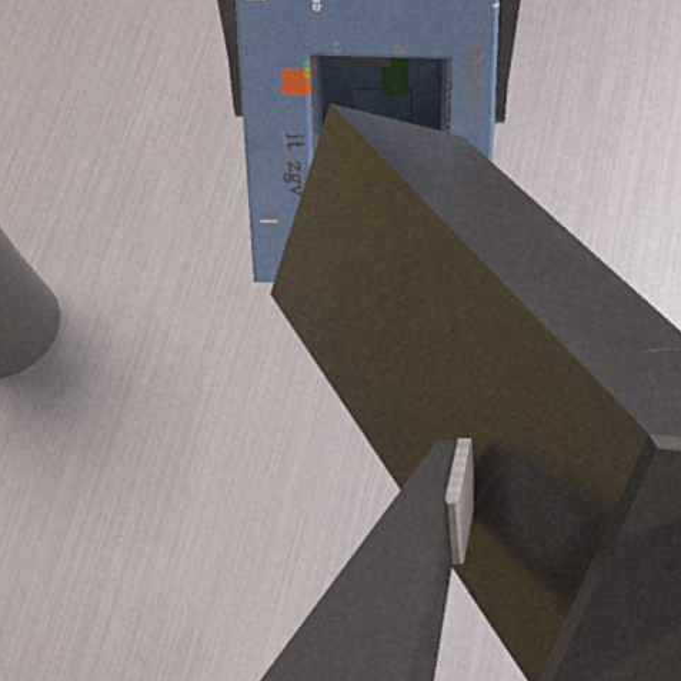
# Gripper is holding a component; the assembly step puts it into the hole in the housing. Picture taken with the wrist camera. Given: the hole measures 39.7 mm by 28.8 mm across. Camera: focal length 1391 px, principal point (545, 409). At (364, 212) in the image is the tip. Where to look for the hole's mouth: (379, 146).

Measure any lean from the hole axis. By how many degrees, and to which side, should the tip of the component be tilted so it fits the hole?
21.1° to the right
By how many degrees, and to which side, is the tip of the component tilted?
21.1° to the left
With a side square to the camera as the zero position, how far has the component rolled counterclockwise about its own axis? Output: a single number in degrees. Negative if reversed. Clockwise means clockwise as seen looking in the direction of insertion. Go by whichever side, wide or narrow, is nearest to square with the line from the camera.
33.9
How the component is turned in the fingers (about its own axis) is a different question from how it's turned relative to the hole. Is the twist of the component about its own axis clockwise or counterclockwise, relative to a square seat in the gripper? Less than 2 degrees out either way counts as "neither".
Clockwise
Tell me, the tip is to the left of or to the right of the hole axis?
Left
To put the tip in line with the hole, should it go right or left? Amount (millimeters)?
Right, 2.4 mm
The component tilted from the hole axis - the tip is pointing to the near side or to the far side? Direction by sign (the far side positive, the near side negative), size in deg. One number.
2.7
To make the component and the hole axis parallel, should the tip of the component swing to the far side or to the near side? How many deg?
Near side, 2.7 degrees
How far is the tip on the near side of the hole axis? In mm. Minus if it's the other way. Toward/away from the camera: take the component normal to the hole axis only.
1.6
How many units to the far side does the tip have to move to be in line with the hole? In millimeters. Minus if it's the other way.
1.6
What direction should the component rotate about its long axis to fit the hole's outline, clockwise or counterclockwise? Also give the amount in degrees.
Counterclockwise, 19.9 degrees
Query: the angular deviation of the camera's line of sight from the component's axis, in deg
30.8 degrees
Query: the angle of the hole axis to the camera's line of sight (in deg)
23.2 degrees
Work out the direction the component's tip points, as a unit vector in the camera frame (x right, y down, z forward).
[-0.44, -0.50, 0.75]
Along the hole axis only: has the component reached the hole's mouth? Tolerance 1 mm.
No
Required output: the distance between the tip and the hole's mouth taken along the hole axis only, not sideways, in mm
36.5 mm
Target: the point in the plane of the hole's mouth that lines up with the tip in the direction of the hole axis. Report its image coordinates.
(368, 138)
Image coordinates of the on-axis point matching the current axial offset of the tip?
(376, 220)
